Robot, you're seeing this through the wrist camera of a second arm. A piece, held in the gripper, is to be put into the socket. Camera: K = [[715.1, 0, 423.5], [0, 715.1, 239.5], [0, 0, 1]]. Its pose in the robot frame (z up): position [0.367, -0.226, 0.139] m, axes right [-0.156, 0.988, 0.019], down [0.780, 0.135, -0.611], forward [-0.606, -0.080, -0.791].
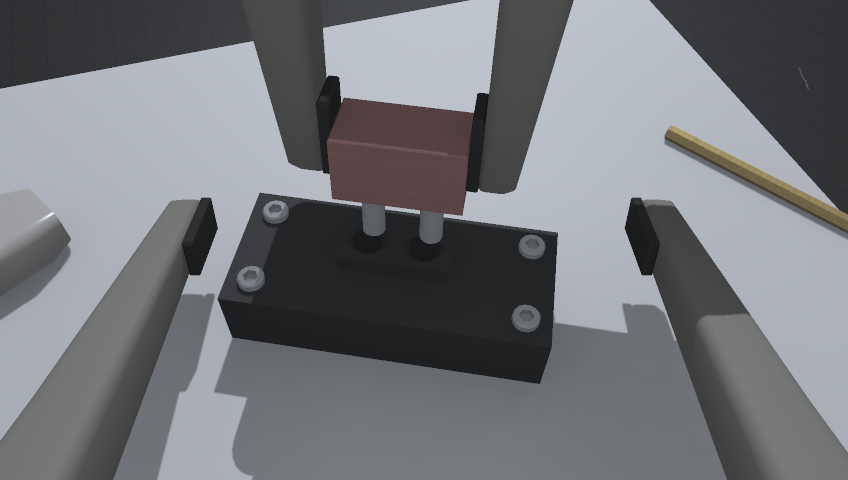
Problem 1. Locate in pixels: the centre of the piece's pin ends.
(402,231)

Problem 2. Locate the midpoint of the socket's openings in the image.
(396,241)

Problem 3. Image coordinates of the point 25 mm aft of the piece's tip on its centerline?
(403,138)

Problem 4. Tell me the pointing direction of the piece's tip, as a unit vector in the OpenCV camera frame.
[-0.03, 0.67, 0.74]

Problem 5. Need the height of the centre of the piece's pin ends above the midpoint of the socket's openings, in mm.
2 mm

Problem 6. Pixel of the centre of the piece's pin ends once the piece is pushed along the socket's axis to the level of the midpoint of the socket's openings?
(402,238)

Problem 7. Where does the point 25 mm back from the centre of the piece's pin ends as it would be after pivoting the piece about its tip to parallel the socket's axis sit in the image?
(401,146)

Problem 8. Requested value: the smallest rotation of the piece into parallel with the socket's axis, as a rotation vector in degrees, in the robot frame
[0, 5, 0]

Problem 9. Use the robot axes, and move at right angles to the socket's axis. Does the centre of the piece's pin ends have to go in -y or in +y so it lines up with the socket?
-y

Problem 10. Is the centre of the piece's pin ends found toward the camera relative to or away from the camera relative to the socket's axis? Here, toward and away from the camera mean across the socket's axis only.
away

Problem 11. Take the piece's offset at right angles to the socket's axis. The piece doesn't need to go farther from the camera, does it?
No, it doesn't.

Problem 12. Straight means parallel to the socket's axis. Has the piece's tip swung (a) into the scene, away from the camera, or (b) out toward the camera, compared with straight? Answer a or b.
b

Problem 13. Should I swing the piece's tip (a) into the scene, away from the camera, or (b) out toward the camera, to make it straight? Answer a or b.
a

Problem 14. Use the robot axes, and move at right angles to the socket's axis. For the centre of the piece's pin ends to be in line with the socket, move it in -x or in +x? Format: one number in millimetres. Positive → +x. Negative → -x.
1

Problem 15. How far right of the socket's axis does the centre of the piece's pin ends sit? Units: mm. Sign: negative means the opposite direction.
1

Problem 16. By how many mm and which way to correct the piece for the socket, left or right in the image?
1 mm left

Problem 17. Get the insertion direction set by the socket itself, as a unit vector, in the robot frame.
[0.00, 0.00, -1.00]
